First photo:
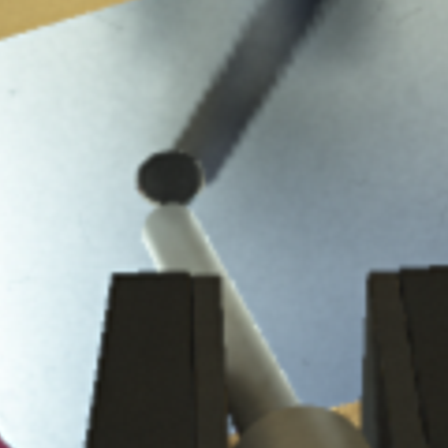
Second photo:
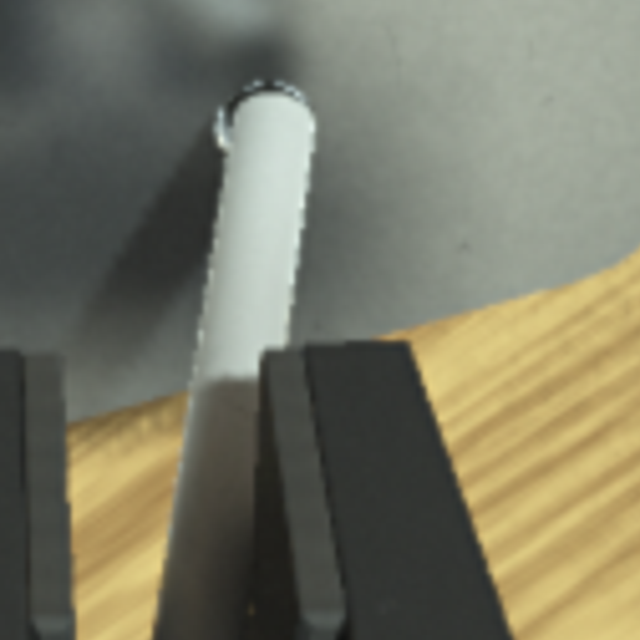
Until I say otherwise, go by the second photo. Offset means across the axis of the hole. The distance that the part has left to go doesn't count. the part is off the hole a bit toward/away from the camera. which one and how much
toward, 2.3 mm
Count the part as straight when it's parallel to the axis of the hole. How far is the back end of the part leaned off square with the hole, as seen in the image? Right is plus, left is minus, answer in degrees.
-12°
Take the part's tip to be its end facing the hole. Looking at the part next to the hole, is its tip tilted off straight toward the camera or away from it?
Its tip is tilted off toward the camera.
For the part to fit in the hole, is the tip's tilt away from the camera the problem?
No
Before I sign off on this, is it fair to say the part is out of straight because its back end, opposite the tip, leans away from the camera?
Yes
